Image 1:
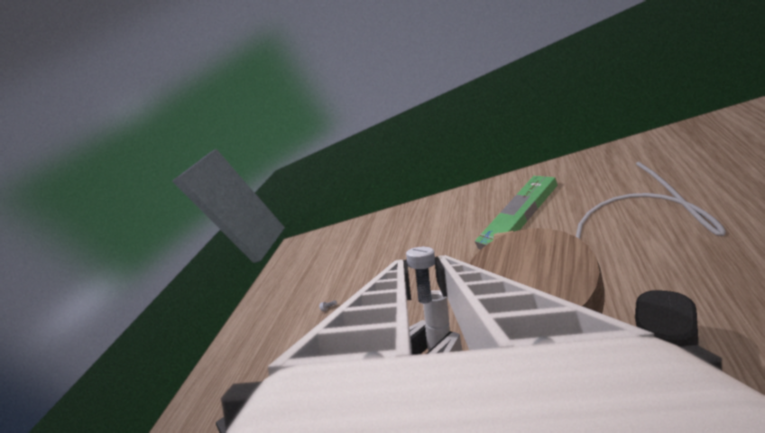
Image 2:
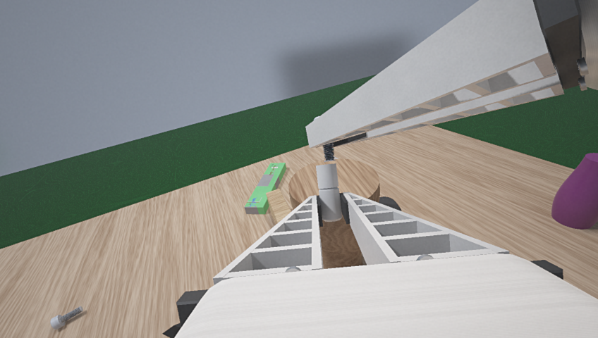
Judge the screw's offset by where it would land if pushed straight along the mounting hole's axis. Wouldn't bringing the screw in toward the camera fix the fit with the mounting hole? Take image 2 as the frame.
No
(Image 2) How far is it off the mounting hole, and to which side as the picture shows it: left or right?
3.0 mm to the right
